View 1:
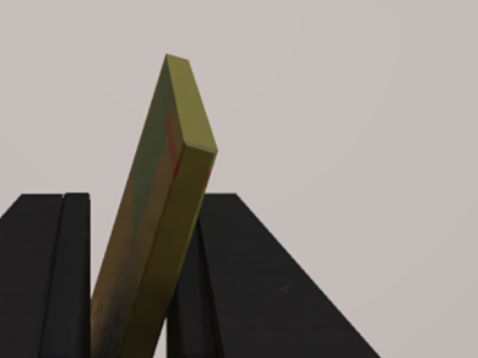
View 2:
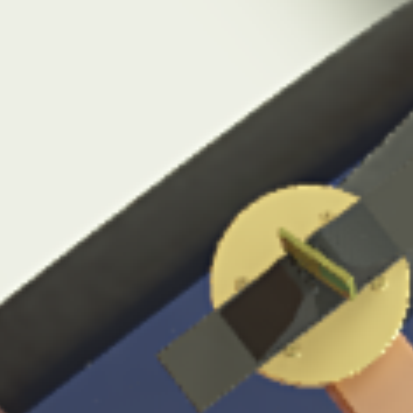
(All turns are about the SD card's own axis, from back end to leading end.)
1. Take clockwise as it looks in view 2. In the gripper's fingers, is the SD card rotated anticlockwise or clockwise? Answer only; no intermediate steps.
Anticlockwise
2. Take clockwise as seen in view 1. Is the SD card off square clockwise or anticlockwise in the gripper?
Clockwise
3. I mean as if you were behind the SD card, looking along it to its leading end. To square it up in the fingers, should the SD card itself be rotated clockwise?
No
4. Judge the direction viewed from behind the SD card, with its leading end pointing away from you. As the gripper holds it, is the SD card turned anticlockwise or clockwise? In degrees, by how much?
16° clockwise
